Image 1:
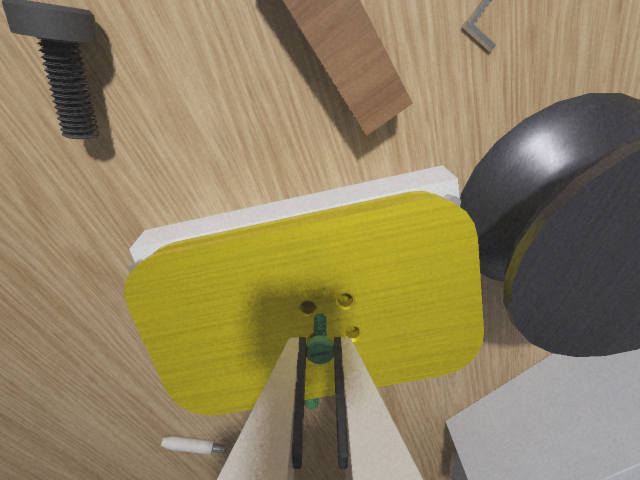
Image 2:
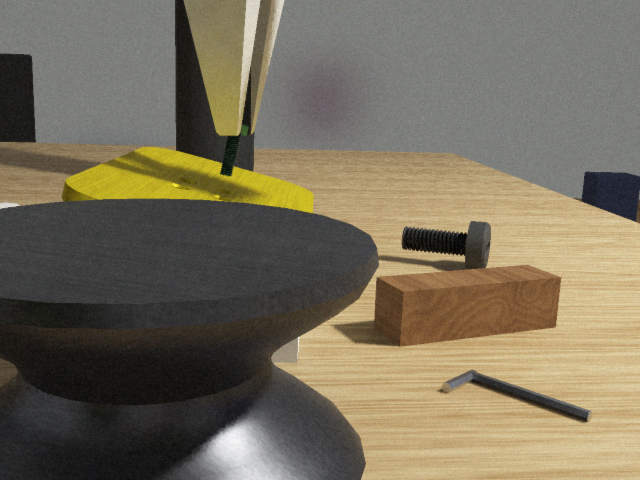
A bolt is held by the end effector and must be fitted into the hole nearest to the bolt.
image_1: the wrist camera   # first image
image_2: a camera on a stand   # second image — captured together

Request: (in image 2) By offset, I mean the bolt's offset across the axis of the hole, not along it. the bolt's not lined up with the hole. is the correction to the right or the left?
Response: to the right

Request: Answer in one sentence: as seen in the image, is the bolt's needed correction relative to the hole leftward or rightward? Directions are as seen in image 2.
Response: Its needed correction is rightward.

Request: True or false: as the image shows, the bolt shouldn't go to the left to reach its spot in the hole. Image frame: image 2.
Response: True

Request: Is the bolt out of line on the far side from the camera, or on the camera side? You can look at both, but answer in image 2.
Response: On the camera side, 4.7 mm.

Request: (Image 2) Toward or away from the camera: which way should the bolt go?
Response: Away from the camera

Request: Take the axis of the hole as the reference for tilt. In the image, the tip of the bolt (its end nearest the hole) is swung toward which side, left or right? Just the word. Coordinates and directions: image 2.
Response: right

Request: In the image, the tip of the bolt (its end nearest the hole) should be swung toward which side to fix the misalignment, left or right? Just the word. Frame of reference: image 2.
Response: left

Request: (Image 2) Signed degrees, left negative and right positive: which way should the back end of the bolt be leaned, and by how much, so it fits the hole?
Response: +2.6°
